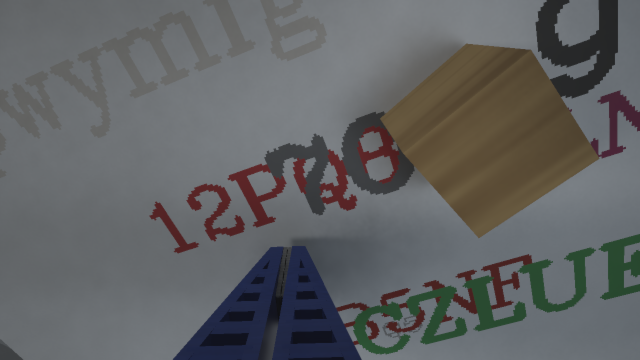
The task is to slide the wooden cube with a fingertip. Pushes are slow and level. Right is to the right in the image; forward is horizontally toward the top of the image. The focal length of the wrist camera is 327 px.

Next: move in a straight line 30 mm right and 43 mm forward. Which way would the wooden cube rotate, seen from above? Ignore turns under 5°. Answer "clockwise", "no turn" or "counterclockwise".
clockwise

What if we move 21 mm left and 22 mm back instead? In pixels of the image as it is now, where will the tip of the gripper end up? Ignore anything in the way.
[227, 314]
